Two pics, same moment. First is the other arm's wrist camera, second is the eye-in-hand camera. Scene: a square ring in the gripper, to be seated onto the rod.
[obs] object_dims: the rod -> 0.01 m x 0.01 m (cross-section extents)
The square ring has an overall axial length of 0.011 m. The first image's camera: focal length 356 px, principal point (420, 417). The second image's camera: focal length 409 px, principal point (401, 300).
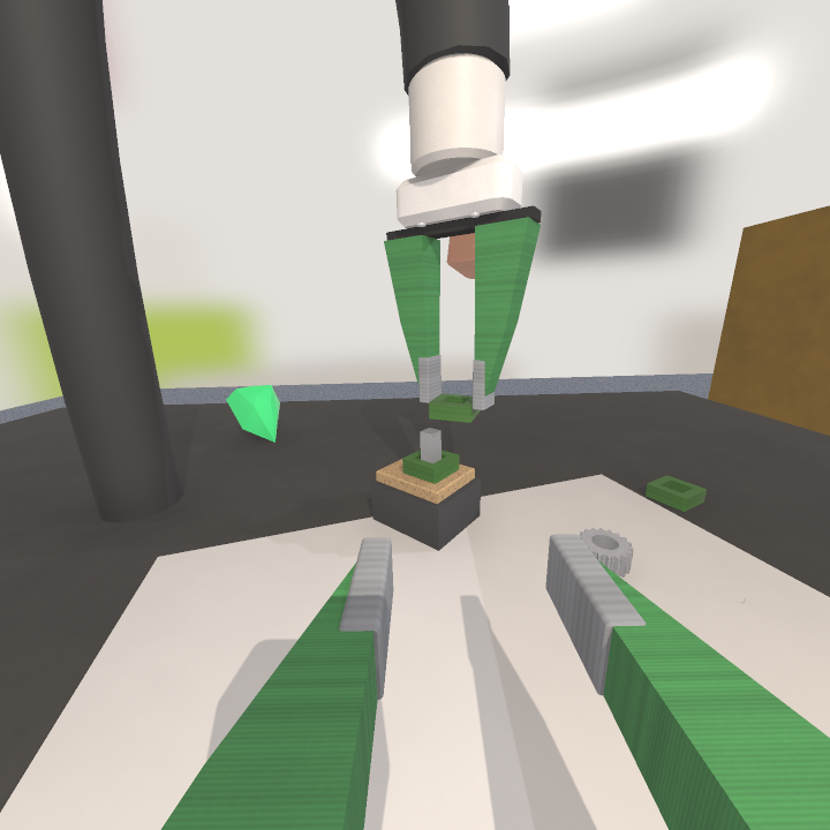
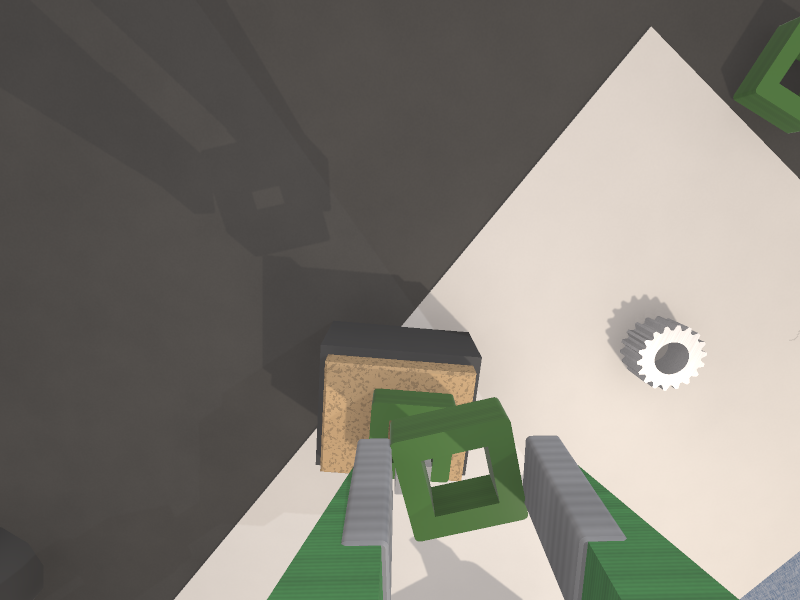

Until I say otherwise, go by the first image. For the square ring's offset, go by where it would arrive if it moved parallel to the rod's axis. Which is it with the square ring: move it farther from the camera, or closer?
Move it closer to the camera, 7.0 mm.
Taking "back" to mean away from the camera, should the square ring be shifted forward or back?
forward
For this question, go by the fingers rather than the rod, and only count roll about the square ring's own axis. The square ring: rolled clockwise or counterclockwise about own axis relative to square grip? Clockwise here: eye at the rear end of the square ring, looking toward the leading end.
Counterclockwise
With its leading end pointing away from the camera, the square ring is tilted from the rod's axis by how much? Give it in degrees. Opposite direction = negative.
1
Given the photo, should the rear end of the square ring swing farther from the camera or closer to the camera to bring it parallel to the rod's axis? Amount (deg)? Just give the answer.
1° farther
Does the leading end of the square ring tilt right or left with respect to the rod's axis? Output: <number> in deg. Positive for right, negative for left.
-1
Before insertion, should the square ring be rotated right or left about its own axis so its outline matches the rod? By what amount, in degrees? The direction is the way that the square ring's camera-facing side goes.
18° left
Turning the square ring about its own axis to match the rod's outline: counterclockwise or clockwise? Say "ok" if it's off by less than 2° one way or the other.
Clockwise
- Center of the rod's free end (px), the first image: (430, 430)
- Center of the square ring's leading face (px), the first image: (455, 415)
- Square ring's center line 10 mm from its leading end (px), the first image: (455, 400)
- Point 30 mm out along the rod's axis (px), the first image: (429, 386)
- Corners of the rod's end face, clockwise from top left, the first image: (419, 431), (429, 427), (441, 430), (431, 434)
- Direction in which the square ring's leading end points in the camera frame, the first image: [0.01, 0.96, 0.29]
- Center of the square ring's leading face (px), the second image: (454, 455)
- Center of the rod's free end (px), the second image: (413, 480)
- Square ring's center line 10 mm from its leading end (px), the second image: (460, 481)
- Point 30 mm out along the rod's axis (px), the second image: (417, 572)
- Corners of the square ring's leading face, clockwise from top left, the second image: (388, 419), (498, 395), (516, 488), (413, 510)
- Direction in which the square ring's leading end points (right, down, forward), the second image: [-0.02, -0.24, 0.97]
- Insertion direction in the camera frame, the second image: [-0.01, -0.24, 0.97]
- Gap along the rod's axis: 8.8 mm
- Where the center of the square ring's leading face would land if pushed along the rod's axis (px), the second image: (450, 436)
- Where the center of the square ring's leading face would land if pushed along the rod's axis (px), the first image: (455, 427)
